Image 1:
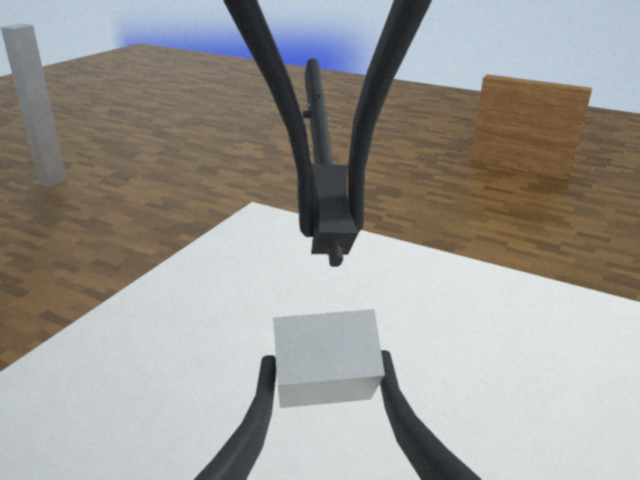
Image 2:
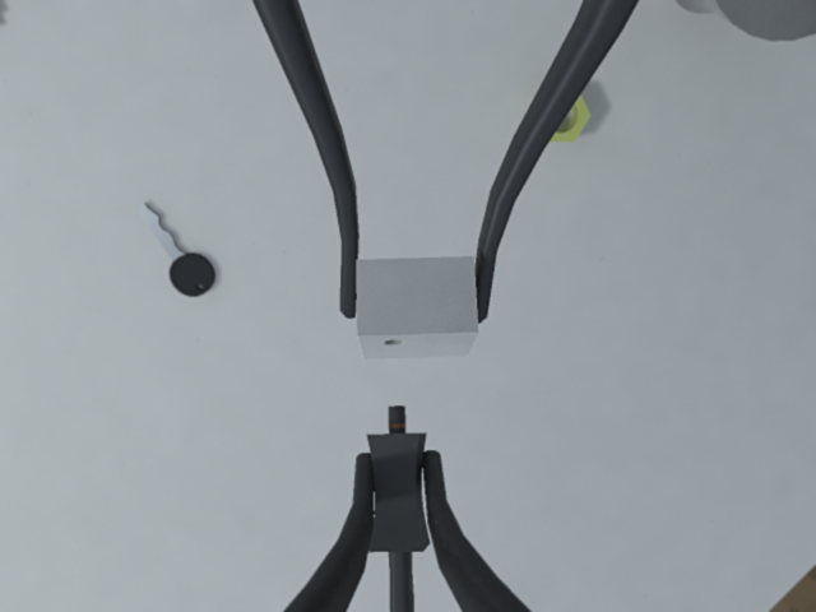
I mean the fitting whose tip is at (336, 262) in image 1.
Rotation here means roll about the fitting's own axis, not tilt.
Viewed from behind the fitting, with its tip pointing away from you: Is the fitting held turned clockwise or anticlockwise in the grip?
Anticlockwise
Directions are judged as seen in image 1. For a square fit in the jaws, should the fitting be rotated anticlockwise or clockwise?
Anticlockwise
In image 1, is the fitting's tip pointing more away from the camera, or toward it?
Toward
